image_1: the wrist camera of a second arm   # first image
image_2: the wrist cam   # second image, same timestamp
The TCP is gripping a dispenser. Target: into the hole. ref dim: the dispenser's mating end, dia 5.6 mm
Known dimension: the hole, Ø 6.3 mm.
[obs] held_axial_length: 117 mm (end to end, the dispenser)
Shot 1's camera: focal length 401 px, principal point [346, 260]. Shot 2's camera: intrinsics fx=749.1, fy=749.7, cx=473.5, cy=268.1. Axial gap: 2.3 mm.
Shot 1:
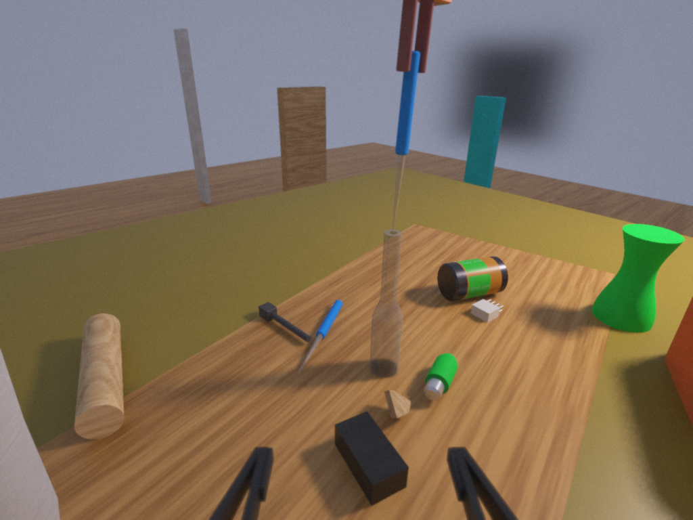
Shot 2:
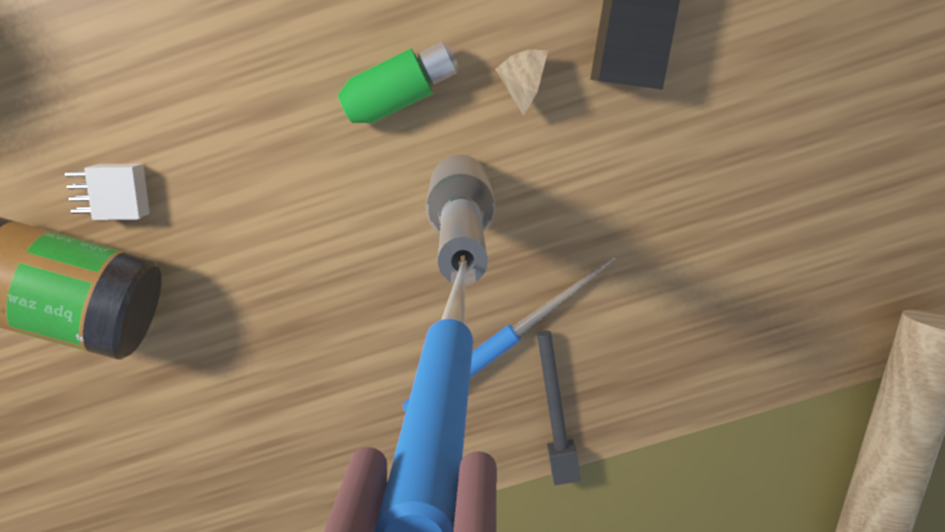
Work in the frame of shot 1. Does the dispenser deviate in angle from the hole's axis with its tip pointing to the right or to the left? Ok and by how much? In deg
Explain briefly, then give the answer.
Tip at [393, 229]
50 mm back along its center line: [400, 160]
If it were straight, that would be at [397, 161]
The difference has a component of 3.1 px to the right
At about 1.48 px/mm, that's 3.1 / 1.48 = 2.1 mm
Its tail end leans asin(2.1 / 50) = 2° that way, so its tip points to the left
Answer: left, 2°
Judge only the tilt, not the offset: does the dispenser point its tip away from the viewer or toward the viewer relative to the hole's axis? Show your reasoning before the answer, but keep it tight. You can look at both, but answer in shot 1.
If it were straight, the dispenser would be seen about 68° from end-on
It's seen about 71° from end-on
Its tail end leans 71 - 68 = 3° away from the viewer, so its tip points toward the viewer
Answer: toward
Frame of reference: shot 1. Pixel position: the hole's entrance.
[393, 232]
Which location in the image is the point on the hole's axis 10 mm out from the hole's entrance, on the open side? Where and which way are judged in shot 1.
[393, 219]
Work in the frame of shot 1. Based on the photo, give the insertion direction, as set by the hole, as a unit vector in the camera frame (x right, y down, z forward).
[-0.01, 0.90, 0.44]
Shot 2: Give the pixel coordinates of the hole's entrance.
[462, 261]
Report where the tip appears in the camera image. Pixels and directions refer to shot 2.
[463, 264]
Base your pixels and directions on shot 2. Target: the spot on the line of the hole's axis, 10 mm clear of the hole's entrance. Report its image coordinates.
[463, 271]
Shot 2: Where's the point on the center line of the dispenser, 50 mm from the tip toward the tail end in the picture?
[451, 331]
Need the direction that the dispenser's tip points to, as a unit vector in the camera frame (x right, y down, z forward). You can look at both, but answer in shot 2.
[0.03, -0.27, 0.96]
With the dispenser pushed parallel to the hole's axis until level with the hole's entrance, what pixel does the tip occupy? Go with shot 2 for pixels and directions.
[463, 261]
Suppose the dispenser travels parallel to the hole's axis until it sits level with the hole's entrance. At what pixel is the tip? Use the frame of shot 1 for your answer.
[392, 232]
